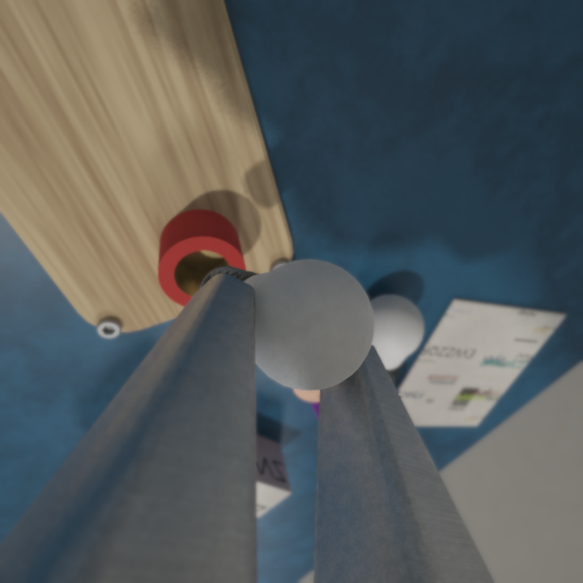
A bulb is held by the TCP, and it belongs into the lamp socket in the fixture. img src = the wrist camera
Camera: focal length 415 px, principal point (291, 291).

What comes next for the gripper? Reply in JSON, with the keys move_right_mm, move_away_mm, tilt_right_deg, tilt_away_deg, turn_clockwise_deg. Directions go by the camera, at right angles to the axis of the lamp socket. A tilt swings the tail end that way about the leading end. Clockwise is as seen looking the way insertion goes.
{"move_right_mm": -3.6, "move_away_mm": 4.6, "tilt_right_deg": -30, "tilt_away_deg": 19, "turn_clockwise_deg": 0}
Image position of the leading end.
(222, 293)
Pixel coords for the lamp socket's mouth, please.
(203, 275)
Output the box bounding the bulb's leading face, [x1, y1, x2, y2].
[197, 265, 245, 321]
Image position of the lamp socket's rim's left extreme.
(174, 278)
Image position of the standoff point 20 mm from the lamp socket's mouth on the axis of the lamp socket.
(208, 330)
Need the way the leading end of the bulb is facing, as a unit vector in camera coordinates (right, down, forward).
[-0.67, -0.19, 0.72]
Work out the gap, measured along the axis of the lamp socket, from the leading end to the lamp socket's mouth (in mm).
14.7 mm
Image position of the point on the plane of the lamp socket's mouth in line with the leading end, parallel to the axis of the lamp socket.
(216, 256)
